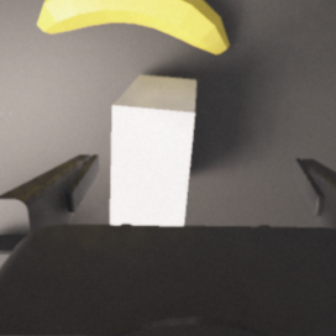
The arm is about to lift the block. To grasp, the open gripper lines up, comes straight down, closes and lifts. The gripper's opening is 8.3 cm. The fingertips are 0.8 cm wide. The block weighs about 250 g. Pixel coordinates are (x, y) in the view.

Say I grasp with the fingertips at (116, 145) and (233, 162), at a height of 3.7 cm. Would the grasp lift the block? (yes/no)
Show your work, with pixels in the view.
Way in: clear.
The fingers overlap it by 3.3 cm from their tips.
Width at the pads: 4.4 cm
Once gripped, the pads press on it head-on.
Weight: about 250 g
Center of mass: (158, 149), 0.2 cm horizontally from the middle of where it's gripped
The pads can hold that.
Answer: yes
